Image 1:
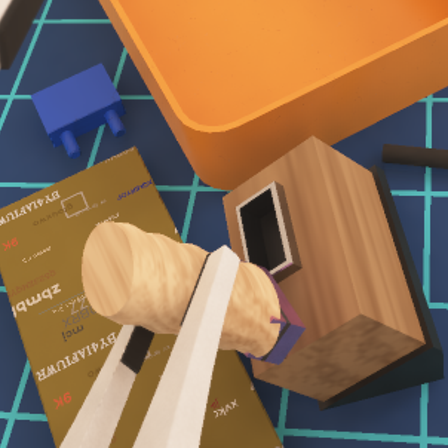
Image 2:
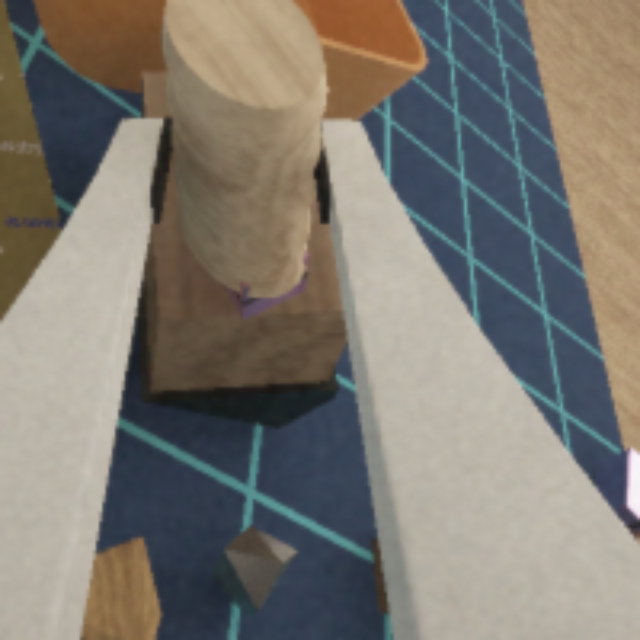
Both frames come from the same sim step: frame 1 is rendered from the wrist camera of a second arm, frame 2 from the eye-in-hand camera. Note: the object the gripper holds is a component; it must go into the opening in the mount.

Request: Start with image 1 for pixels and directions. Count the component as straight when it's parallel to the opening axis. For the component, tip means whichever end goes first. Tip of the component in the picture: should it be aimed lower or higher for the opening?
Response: lower
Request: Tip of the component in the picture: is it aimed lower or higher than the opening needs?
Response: higher
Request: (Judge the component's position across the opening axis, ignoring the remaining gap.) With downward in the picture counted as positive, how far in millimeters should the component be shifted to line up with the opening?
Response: -18.6 mm
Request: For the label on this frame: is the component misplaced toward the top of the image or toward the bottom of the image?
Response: Bottom
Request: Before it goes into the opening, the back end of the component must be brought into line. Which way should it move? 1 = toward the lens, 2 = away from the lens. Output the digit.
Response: 1
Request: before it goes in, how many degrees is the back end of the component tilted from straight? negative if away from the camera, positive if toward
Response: -5°
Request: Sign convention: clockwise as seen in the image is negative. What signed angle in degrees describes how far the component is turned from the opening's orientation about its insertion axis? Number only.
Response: 21
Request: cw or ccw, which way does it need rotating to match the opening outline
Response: cw
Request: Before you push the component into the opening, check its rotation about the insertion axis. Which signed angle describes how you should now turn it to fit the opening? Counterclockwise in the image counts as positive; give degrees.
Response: -21°
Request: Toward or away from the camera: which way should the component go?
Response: Away from the camera
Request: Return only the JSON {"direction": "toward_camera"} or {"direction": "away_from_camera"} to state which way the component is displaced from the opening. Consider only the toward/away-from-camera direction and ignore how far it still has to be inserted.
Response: {"direction": "toward_camera"}
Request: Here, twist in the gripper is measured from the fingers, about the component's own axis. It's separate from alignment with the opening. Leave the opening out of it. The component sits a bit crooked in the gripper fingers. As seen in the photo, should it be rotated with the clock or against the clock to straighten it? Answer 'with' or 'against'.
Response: with
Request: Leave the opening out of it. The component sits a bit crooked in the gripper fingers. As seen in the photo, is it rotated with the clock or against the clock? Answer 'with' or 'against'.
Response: against
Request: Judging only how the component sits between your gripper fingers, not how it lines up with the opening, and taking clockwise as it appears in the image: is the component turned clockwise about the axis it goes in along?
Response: No
